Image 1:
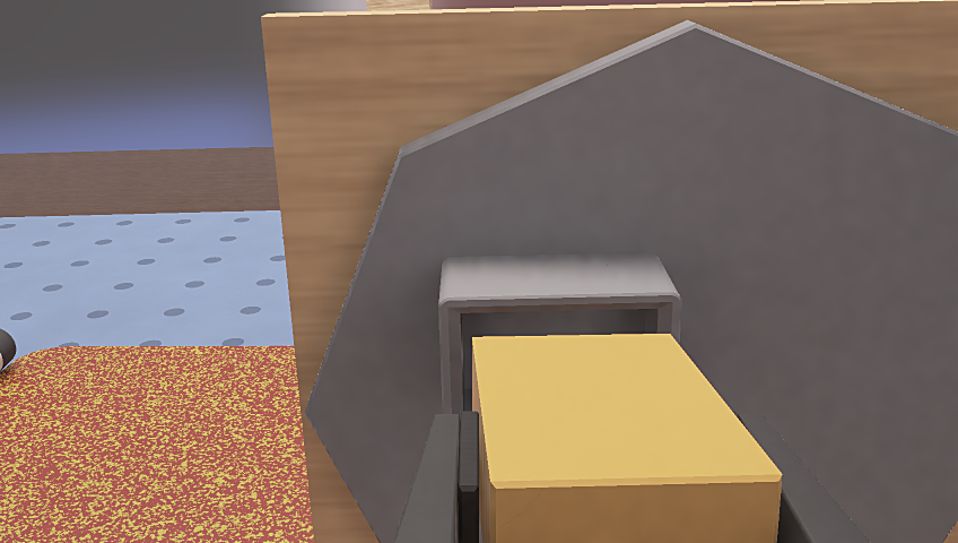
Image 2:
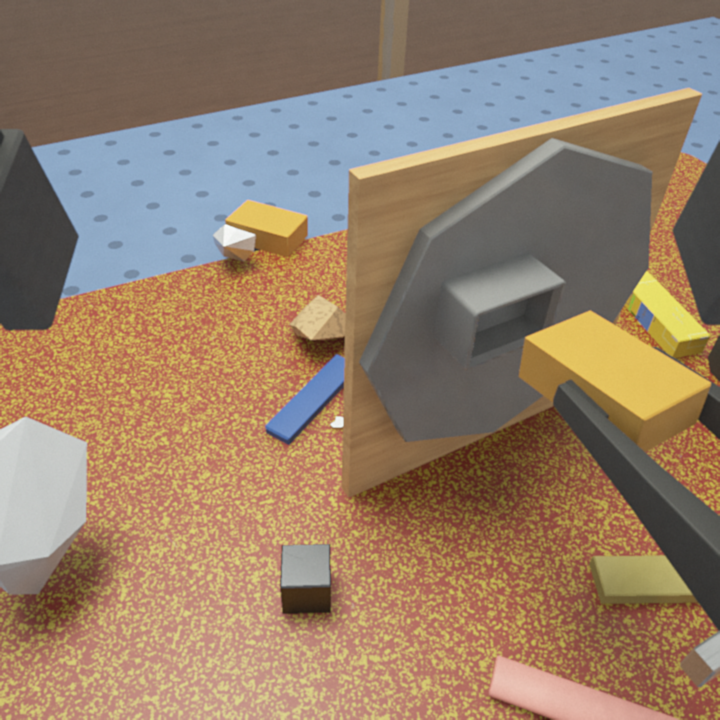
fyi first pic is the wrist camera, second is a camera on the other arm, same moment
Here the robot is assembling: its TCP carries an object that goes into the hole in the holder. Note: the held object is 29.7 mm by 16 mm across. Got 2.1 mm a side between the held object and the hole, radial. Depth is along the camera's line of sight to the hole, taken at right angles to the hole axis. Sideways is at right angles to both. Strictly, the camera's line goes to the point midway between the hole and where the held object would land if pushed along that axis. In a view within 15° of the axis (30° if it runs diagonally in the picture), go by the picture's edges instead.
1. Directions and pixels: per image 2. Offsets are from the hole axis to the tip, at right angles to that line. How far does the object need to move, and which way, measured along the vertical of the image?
4.4 mm toward the bottom

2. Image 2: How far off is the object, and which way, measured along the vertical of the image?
4.4 mm toward the top

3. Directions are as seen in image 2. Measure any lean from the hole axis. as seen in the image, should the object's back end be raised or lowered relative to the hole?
it should be lowered.

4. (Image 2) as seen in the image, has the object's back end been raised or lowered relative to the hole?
it's been raised.

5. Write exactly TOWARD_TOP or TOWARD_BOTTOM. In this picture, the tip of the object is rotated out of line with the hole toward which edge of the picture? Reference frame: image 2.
TOWARD_BOTTOM

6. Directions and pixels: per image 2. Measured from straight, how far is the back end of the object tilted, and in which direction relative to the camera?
3°, toward the camera

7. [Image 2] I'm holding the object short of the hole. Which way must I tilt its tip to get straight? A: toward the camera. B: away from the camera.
A

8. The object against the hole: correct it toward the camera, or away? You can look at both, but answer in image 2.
away

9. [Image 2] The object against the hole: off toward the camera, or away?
toward the camera

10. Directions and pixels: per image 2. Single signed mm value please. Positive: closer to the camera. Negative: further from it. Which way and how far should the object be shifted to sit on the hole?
-4.9
